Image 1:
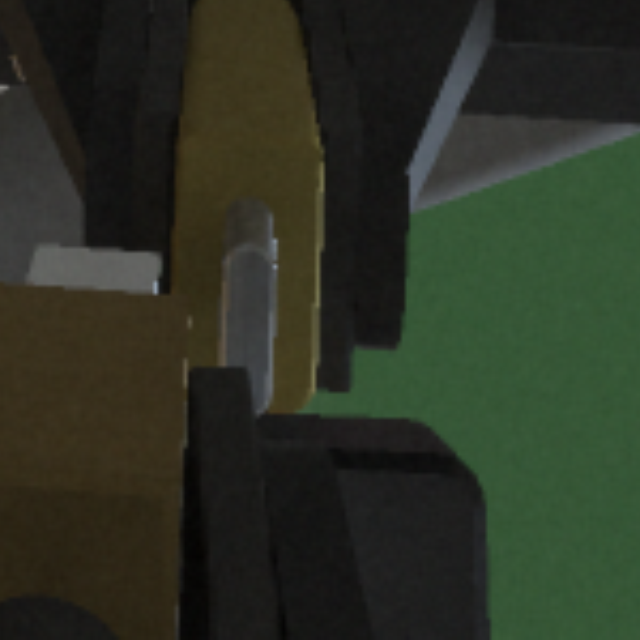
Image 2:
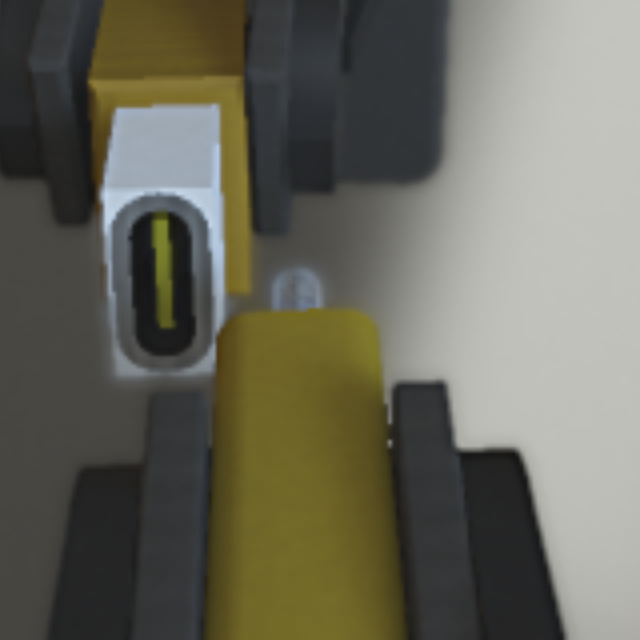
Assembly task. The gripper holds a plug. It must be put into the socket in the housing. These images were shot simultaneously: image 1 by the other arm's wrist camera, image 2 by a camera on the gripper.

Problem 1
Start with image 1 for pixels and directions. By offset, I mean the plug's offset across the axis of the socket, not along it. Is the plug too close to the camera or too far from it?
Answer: Too close
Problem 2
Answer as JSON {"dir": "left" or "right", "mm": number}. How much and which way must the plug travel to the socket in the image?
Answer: {"dir": "left", "mm": 7.0}
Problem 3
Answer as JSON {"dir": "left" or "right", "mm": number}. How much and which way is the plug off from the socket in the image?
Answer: {"dir": "right", "mm": 7.0}
